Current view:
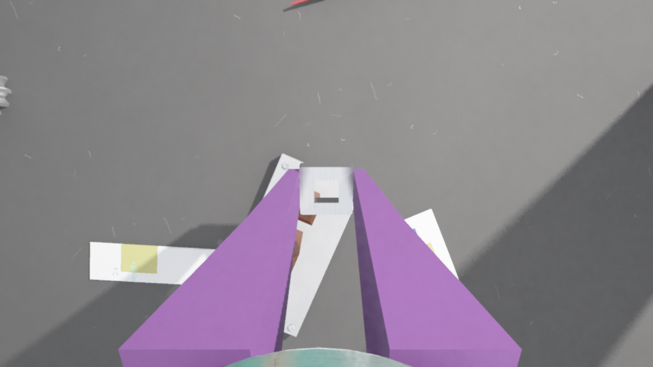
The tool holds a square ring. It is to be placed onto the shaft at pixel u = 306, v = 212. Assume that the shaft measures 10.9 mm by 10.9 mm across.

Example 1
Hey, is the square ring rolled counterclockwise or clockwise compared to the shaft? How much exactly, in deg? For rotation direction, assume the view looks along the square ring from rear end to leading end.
Counterclockwise, 24°

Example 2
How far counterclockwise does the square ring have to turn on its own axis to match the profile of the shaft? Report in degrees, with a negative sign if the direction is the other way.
-24

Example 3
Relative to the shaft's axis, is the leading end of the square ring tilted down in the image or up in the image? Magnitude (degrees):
Up, 19°

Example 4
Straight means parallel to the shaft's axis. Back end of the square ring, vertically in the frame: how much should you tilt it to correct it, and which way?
19°, up

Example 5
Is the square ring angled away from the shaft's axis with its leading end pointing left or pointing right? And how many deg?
Right, 1°

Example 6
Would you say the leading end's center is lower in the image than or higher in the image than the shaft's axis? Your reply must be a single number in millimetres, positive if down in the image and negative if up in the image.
-15

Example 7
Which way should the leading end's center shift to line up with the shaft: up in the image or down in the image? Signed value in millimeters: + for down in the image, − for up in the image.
15

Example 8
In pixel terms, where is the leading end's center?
[326, 186]

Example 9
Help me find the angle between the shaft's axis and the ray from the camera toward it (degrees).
11°

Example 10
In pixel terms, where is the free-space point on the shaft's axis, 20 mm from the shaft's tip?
[304, 221]

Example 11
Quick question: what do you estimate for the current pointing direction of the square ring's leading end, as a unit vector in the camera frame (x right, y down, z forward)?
[-0.01, -0.43, 0.90]

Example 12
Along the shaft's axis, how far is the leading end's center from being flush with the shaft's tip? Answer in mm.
Unclear when looking along the axis: roughly 0 to 18 mm. A side view would help.

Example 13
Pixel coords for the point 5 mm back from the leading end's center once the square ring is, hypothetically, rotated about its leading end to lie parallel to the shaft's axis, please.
[326, 187]

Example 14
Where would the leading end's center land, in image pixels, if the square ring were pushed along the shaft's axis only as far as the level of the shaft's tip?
[326, 184]

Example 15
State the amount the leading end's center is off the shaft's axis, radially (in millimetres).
18 mm
